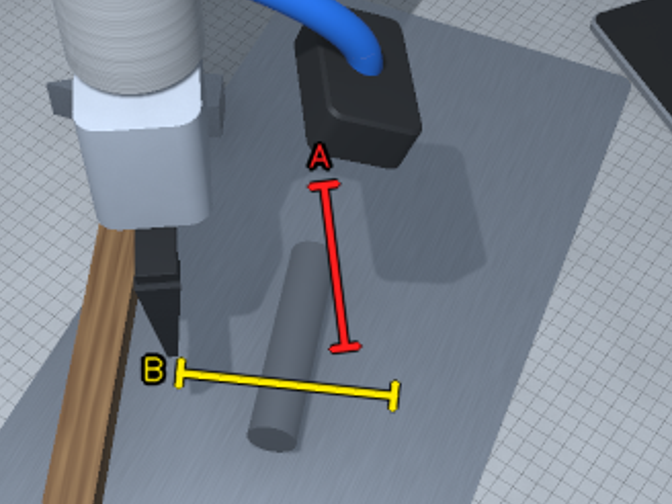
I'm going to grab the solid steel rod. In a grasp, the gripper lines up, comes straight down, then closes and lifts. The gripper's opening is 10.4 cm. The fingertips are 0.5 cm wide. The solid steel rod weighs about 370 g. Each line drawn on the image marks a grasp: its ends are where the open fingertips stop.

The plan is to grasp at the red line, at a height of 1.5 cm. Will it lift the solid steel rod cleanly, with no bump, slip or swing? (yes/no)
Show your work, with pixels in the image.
Open fingertips: (324, 185) and (345, 347)
Way in: clear.
The fingers overlap it by 0.6 cm from their tips.
They only catch its edge, so the first finger pushes it aside.
Answer: no
